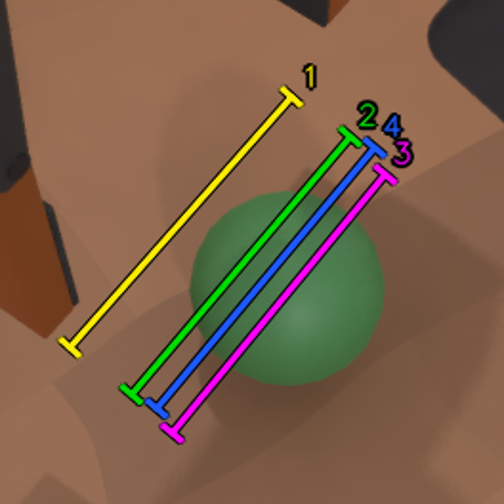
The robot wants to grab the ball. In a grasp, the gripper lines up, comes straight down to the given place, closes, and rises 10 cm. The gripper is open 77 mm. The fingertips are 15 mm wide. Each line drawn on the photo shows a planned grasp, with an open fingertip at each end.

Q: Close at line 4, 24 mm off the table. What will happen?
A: It's held firmly, and lifts cleanly.
